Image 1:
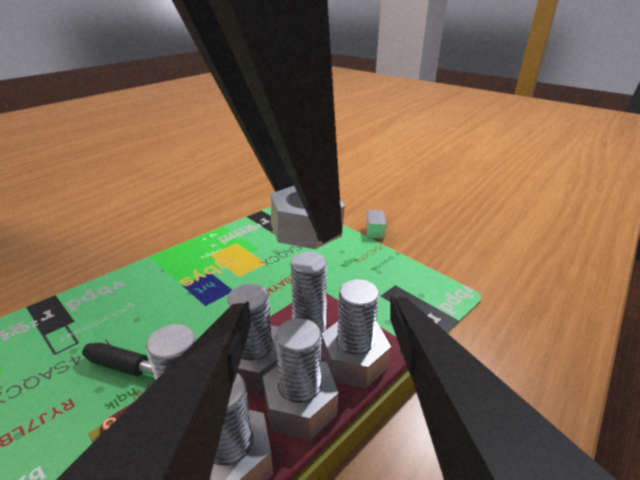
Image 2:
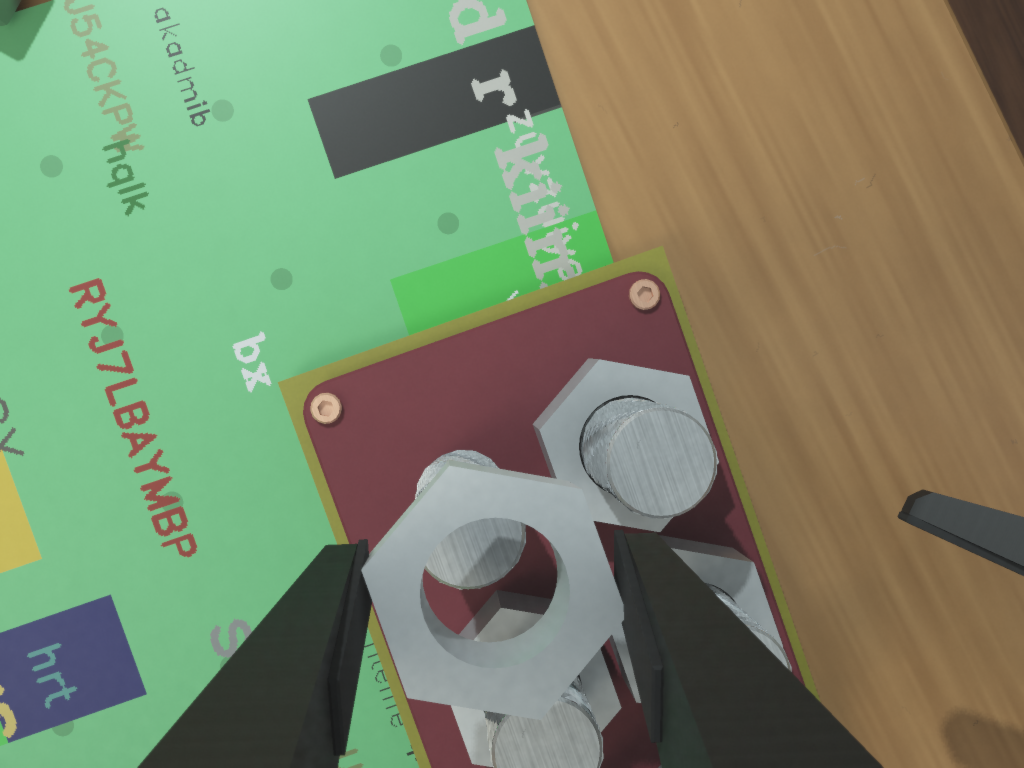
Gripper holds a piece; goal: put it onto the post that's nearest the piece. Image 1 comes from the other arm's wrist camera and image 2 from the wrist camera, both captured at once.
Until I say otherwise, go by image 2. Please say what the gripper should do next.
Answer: Swing the piece's tail end 3 deg down in the image, pivoting on its leading end. Move the piece 2.7 mm left and 2.6 mm up in the image. Then slide it straight on.
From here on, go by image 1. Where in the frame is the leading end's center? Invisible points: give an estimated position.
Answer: [305, 230]
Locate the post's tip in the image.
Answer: [308, 261]
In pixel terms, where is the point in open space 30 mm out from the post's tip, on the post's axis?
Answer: [308, 211]
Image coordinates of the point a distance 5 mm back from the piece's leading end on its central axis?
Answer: [306, 221]
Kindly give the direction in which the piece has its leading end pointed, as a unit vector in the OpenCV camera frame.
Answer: [-0.06, 0.85, 0.52]
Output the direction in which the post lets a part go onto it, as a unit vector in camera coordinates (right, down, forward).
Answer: [-0.02, 0.84, 0.54]
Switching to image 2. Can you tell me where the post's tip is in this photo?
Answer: [468, 533]
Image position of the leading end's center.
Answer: [490, 574]
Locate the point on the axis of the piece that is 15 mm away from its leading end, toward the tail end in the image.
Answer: [494, 590]
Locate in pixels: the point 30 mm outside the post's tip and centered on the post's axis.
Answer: [474, 568]
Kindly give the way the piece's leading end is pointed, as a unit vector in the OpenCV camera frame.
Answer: [-0.06, 0.02, 1.00]
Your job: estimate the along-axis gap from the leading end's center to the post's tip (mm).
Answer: 21.3 mm
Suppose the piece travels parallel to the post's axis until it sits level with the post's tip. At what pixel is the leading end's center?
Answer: [484, 549]
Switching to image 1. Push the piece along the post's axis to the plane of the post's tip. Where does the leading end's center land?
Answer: [306, 265]
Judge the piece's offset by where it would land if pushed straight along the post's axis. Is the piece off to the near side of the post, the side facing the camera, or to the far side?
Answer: near
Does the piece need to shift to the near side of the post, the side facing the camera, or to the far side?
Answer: far
